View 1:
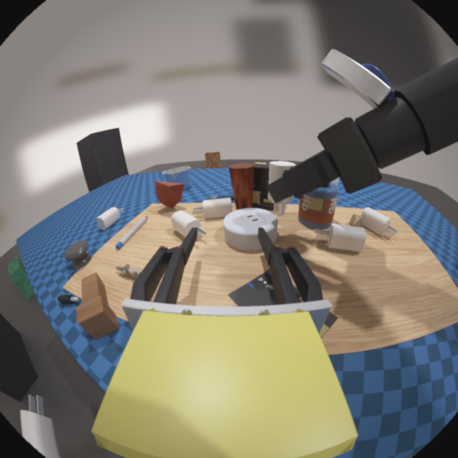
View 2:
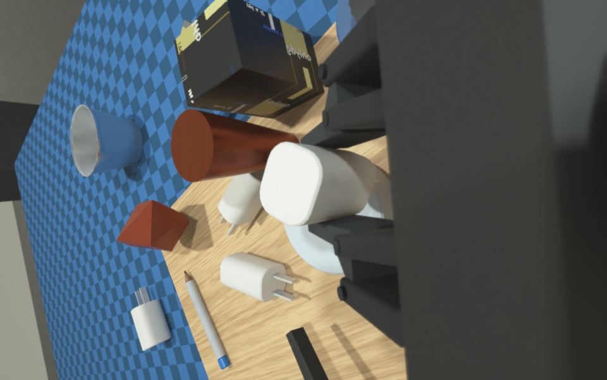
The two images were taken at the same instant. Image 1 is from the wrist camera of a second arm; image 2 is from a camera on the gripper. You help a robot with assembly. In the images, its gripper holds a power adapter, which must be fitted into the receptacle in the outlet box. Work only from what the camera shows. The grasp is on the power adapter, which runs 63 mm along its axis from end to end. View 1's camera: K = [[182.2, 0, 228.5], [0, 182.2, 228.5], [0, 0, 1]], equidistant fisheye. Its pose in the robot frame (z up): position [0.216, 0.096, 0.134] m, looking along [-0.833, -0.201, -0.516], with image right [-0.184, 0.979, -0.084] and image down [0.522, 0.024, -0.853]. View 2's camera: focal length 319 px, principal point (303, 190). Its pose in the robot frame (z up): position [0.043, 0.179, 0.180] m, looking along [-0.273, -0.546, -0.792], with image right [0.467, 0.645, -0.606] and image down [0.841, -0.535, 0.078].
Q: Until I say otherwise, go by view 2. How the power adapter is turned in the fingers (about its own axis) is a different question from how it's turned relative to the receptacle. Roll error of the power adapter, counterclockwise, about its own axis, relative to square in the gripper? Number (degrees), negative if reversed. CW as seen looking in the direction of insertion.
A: -26
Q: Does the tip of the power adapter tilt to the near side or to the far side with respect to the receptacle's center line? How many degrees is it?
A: Far side, 2°
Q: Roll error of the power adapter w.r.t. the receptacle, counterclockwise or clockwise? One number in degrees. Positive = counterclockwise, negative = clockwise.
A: -1
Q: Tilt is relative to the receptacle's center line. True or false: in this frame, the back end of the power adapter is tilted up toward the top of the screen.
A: True
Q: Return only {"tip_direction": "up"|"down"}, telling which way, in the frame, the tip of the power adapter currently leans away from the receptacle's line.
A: {"tip_direction": "down"}
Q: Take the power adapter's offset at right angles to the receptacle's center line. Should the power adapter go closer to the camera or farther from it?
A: Farther
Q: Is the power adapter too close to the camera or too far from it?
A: Too close
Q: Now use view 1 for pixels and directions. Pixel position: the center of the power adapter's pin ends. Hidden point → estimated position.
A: (279, 213)
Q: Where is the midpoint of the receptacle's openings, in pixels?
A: (252, 218)
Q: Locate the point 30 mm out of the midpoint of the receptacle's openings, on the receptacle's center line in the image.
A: (251, 196)
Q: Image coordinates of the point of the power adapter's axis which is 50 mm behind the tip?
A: (282, 174)
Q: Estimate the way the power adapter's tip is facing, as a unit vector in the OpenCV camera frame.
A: [0.03, 0.86, 0.50]
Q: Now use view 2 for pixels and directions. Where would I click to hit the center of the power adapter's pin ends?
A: (365, 182)
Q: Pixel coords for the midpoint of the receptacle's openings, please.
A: (326, 208)
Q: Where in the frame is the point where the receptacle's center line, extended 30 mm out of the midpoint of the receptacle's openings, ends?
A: (294, 215)
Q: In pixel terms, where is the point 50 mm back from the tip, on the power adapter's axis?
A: (309, 183)
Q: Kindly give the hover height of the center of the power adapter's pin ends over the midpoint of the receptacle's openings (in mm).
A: 9 mm
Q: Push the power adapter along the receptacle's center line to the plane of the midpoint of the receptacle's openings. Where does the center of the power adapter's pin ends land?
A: (373, 181)
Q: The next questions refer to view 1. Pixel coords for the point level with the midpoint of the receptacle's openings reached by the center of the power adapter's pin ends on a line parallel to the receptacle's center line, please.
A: (278, 219)
